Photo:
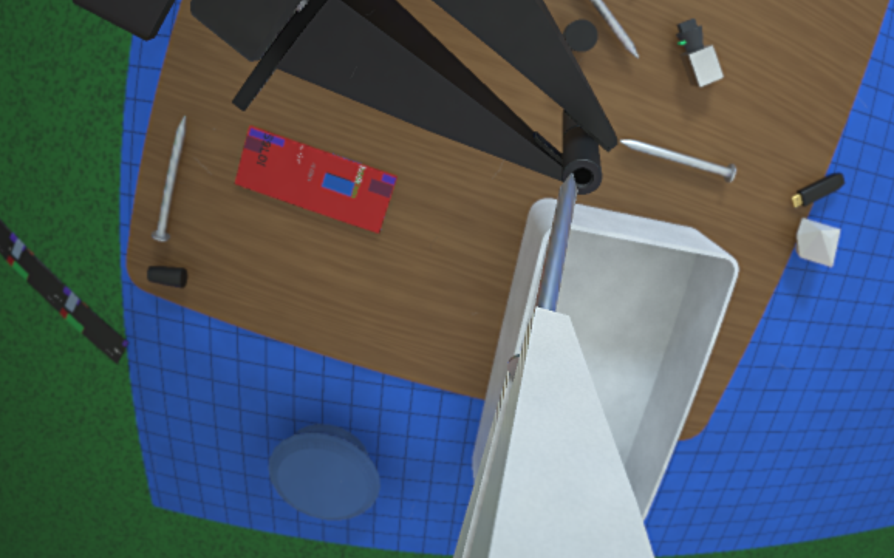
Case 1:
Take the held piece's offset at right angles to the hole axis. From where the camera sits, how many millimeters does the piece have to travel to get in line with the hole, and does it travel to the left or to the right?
3 mm, to the right
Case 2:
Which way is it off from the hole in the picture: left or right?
Left
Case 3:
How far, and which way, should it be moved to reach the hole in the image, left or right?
3 mm right
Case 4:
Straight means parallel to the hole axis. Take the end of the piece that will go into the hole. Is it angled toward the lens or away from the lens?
Toward the lens
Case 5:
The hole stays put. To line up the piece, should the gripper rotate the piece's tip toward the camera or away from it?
Rotate the tip 10° away from the camera.
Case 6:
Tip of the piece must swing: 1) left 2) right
1
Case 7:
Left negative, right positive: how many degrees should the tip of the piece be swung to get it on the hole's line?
-8°
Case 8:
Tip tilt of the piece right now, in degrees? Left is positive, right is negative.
-8°
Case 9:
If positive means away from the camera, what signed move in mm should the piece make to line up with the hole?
+2 mm
